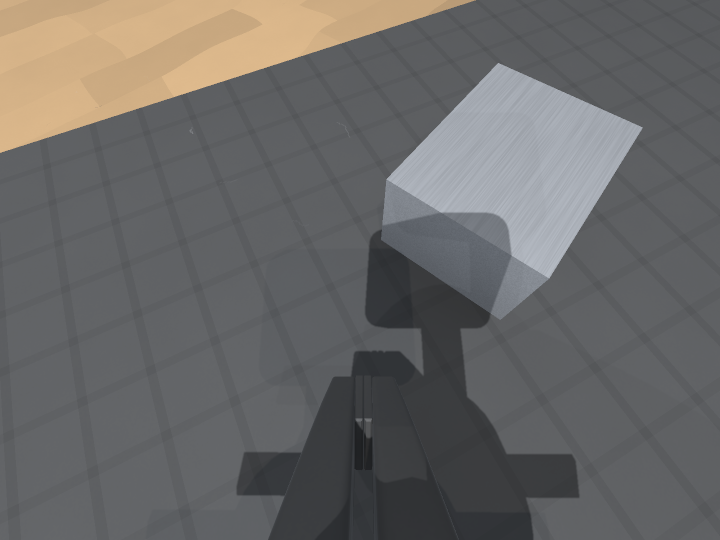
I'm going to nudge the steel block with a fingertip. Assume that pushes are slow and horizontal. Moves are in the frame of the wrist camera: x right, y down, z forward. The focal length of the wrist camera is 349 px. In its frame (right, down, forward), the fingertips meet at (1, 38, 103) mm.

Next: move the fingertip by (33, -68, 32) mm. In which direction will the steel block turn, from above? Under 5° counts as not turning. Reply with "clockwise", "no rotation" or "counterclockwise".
clockwise

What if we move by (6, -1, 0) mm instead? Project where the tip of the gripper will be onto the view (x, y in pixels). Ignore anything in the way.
(384, 395)

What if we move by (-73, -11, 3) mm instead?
(123, 357)

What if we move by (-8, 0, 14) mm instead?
(337, 382)

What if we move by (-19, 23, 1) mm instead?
(300, 474)
